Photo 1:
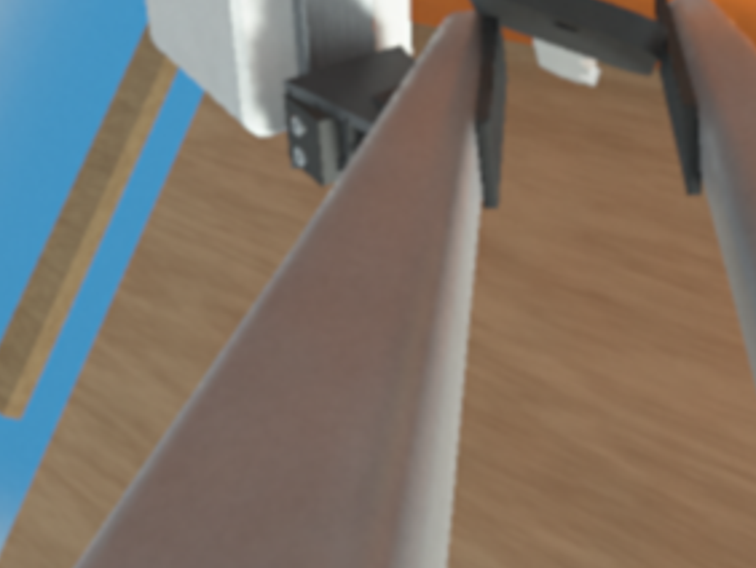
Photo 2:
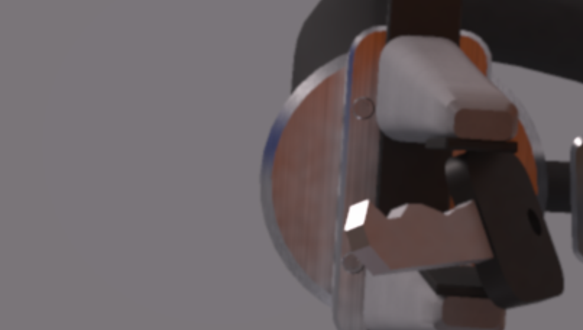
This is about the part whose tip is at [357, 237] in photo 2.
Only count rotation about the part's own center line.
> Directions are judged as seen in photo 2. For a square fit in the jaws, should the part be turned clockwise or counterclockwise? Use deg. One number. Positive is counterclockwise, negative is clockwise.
-24
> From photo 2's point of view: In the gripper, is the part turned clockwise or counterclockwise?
counterclockwise
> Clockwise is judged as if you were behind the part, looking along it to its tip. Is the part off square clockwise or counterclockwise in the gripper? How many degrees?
24° clockwise
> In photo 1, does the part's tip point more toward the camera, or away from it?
away
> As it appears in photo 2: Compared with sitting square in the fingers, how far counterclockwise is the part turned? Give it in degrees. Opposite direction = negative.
24
